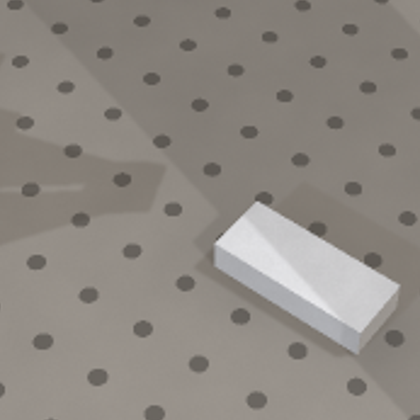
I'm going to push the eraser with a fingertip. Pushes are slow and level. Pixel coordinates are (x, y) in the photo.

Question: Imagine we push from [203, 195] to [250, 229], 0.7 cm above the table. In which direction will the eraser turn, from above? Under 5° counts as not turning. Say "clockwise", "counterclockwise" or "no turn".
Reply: no turn
